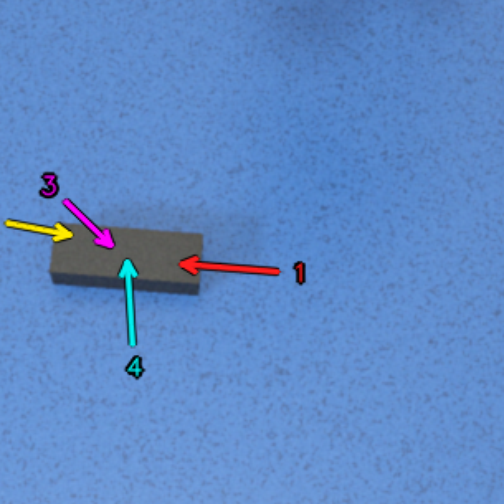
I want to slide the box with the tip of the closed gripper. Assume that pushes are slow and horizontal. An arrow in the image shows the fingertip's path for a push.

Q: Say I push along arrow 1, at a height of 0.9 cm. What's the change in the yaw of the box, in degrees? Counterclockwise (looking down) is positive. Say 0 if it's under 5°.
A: 0
